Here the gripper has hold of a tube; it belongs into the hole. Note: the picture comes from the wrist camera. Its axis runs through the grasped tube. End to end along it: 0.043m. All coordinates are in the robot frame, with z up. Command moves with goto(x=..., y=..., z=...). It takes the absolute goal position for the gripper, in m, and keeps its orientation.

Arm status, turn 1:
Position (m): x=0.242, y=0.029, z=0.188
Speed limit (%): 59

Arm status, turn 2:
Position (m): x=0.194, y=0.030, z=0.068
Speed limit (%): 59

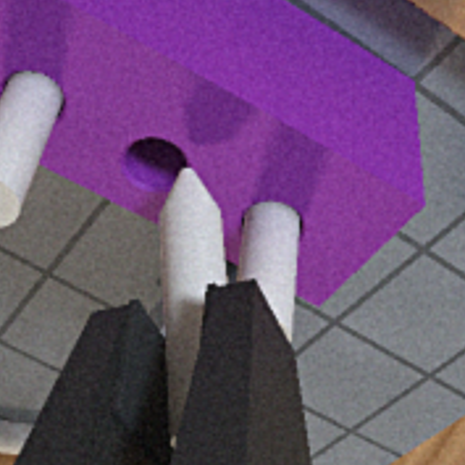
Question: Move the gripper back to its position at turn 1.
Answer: goto(x=0.242, y=0.029, z=0.188)
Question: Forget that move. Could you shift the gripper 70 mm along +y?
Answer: goto(x=0.194, y=0.100, z=0.068)
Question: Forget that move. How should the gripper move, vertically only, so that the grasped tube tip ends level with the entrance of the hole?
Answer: goto(x=0.194, y=0.030, z=0.064)
